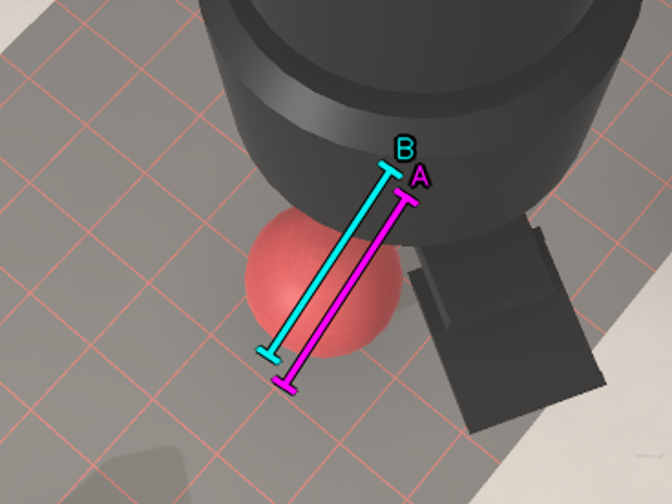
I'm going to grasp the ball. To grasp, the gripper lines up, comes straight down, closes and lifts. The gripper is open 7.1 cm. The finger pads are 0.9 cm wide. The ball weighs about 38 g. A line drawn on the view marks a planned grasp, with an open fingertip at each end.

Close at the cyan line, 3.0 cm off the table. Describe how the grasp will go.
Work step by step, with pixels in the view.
Open fingertips: (268, 355) and (390, 169)
Way in: clear.
The fingers overlap it by 1.9 cm from their tips.
Width at the pads: 4.7 cm
Once gripped, the pads press on it about 10° from head-on.
Weight: about 38 g
Center of mass: (323, 279), 0.0 cm horizontally from the middle of where it's gripped
The pads can hold that.
Answer: It's held firmly, and lifts cleanly.
